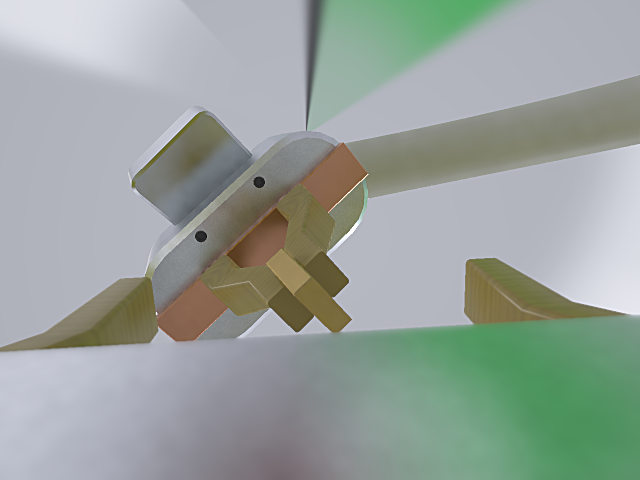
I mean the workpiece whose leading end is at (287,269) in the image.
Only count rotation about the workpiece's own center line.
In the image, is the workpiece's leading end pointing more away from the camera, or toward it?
Toward
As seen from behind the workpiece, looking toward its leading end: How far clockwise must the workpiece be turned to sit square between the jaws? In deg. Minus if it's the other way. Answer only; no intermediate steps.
0
